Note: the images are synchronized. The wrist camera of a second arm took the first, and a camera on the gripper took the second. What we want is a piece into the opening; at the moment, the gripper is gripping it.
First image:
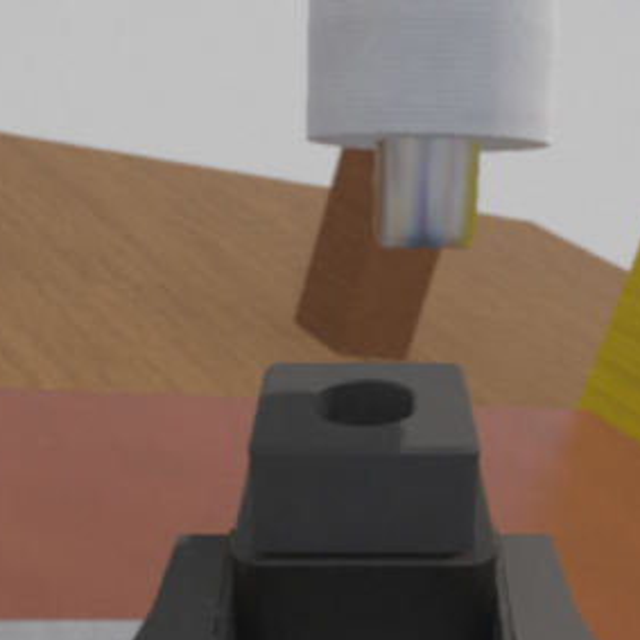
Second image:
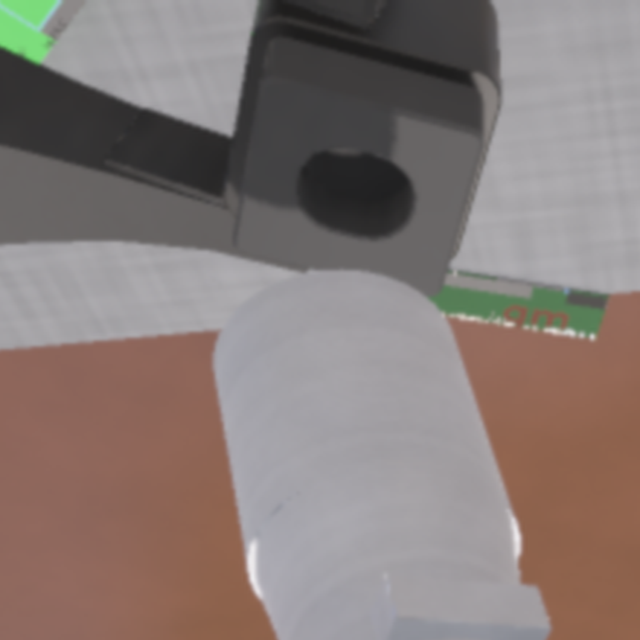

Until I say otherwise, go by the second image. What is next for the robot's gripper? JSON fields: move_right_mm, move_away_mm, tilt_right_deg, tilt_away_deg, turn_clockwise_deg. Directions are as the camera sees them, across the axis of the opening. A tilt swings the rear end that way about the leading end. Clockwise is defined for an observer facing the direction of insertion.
{"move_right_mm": 1.6, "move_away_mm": -3.8, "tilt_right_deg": -12, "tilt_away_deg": -3, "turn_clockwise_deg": -2}
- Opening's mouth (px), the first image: [364, 400]
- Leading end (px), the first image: [423, 247]
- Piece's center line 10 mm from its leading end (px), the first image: [429, 89]
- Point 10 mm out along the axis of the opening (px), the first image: [364, 263]
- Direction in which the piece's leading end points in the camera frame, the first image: [-0.03, 0.97, 0.25]
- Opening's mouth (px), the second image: [355, 194]
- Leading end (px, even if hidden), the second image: [323, 309]
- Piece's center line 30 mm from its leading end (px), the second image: [392, 582]
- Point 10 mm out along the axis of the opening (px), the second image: [349, 258]
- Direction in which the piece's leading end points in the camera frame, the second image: [-0.22, -0.75, 0.63]
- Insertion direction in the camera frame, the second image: [-0.02, -0.71, 0.71]
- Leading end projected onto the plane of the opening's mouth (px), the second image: [331, 235]
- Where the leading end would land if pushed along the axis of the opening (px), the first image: [420, 406]

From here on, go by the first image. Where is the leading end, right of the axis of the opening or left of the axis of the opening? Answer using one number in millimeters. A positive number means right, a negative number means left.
4.0

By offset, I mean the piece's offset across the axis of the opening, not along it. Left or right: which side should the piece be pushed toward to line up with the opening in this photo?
left

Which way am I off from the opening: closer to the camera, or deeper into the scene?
Closer to the camera.

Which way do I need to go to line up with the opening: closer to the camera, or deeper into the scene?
Deeper into the scene.
